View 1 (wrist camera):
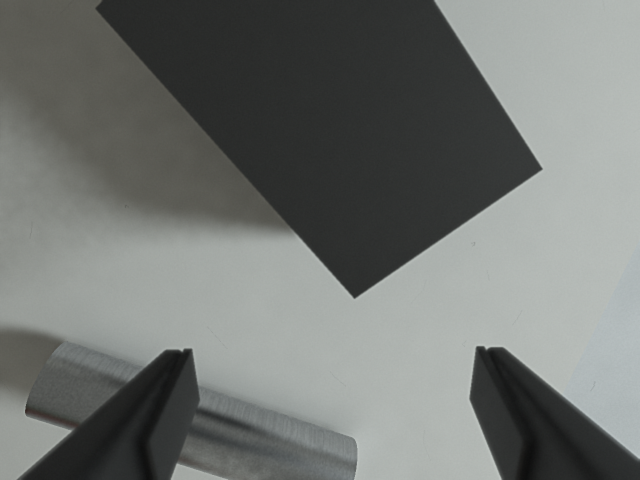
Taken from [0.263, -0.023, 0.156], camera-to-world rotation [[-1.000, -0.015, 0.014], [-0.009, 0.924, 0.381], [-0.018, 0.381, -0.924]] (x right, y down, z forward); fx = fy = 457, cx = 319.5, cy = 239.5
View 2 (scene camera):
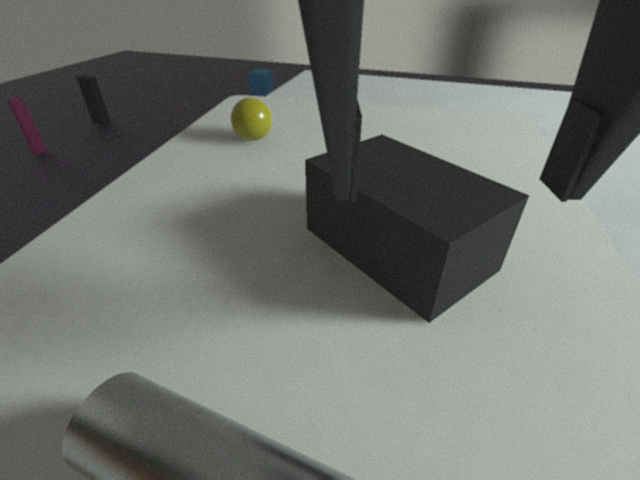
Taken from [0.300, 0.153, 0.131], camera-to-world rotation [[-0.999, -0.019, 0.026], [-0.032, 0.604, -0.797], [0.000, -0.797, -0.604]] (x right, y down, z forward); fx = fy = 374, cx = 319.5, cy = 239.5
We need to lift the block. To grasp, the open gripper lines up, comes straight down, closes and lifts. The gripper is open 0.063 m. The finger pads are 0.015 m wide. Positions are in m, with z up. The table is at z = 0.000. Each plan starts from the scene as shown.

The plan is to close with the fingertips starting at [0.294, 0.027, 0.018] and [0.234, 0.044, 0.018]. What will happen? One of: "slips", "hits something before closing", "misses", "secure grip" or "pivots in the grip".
slips

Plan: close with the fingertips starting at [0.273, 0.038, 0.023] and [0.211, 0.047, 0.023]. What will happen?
It slips out as the fingers close.

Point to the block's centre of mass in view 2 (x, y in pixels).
[402, 214]
